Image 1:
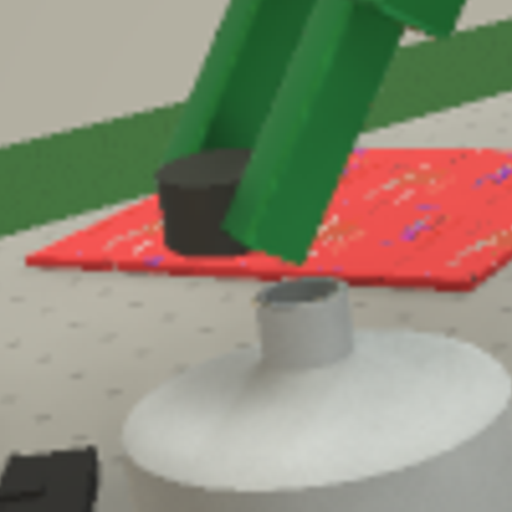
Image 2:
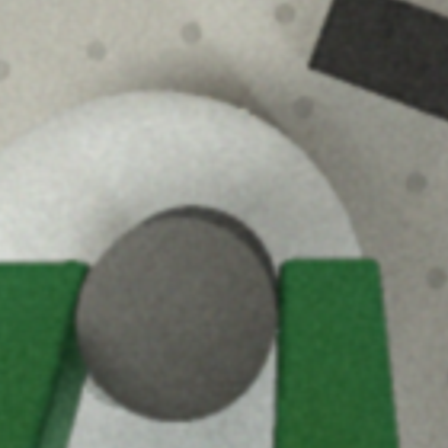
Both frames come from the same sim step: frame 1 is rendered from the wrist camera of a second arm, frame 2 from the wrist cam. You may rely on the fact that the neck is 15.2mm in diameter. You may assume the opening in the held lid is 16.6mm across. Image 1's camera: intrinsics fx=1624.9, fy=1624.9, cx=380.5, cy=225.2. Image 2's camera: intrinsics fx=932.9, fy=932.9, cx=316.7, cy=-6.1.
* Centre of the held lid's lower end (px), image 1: [228, 237]
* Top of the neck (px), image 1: [300, 291]
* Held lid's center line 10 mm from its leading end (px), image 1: [221, 178]
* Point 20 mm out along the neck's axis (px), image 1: [283, 171]
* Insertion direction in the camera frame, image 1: [0.12, 0.95, 0.27]
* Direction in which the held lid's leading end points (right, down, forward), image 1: [0.09, 0.94, 0.32]
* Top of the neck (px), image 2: [131, 346]
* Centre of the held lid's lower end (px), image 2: [191, 295]
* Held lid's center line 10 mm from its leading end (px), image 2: [179, 314]
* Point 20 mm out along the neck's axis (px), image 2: [105, 395]
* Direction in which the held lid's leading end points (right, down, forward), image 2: [-0.01, 0.12, 0.99]
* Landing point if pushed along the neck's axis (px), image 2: [196, 280]
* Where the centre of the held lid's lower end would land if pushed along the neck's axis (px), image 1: [237, 291]
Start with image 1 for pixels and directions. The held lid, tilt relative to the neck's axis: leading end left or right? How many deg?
1° left
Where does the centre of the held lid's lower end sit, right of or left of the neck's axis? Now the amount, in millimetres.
10 mm left
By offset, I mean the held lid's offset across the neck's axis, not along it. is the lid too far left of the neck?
yes
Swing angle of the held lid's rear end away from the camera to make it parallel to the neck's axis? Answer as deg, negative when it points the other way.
3
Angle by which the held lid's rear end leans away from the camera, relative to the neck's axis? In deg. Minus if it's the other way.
-3
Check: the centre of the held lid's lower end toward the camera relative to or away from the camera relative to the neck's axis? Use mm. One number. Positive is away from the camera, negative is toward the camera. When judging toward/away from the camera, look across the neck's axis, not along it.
5
